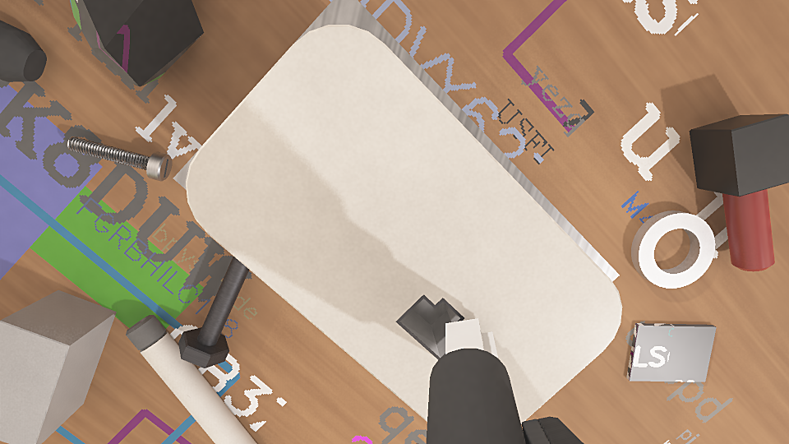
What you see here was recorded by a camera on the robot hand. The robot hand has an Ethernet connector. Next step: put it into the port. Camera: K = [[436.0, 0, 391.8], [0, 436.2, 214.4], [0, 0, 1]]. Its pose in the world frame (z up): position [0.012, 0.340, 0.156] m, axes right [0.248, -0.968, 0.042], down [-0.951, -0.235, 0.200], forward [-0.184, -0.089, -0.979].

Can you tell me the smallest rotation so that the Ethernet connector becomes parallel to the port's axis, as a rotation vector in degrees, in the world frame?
[9, 3, 0]
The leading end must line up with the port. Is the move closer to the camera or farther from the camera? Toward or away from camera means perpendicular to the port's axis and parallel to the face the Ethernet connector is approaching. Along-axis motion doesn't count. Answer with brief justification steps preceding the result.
Leading end at [467, 346], port at [432, 328]
Gap along the axis ≈ 2.2 mm
Pushed straight in, it lands at [464, 341]
Its miss has a component of 22.7 px farther from the camera
Scale that way ≈ 4.46 px/mm
Offset = 22.7 / 4.46 = 5.1 mm
Final answer: Closer
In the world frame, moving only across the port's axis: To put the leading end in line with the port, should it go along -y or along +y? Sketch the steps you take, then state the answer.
Move right ≈ -5.5 mm, along [0.56, -0.83, 0.00]
Move farther from the camera ≈ -5.1 mm, along [-0.83, -0.56, 0.00]
y: -5.5 × -0.83 + -5.1 × -0.56 = 7.4 mm
Final answer: +y
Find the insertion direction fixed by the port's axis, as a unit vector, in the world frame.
[0.00, 0.00, -1.00]
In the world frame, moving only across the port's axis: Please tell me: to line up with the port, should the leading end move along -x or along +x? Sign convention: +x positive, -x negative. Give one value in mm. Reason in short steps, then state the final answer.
Move right ≈ -5.5 mm, along [0.56, -0.83, 0.00]
Move farther from the camera ≈ -5.1 mm, along [-0.83, -0.56, 0.00]
x: -5.5 × 0.56 + -5.1 × -0.83 = 1.2 mm
Final answer: +1.2
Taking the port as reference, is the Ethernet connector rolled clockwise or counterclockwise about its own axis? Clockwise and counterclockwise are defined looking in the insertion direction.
Clockwise
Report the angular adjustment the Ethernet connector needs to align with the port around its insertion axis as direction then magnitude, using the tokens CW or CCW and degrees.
CCW 33
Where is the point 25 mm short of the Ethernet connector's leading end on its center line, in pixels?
[475, 433]
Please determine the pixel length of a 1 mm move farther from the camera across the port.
4.5
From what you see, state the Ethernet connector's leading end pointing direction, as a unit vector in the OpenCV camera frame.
[0.12, -0.22, 0.97]
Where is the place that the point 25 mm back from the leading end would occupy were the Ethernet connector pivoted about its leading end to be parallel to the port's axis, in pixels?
[503, 431]
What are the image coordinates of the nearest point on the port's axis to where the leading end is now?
[433, 333]
